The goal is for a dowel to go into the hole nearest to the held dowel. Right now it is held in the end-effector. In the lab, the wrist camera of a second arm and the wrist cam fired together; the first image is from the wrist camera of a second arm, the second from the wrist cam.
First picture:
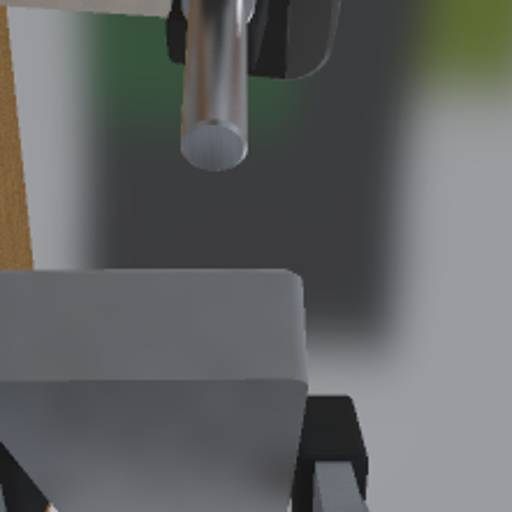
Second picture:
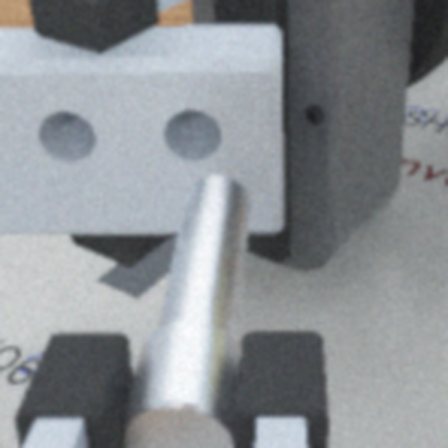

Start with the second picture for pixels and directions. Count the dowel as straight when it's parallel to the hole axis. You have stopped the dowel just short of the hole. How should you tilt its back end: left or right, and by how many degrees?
Right, 1.9°

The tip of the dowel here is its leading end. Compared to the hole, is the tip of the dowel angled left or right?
Right.

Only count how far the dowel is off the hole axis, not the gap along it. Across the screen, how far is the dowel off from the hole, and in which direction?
6 mm to the right

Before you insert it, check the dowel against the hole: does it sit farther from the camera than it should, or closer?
Closer

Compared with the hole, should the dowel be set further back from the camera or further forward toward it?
Further back
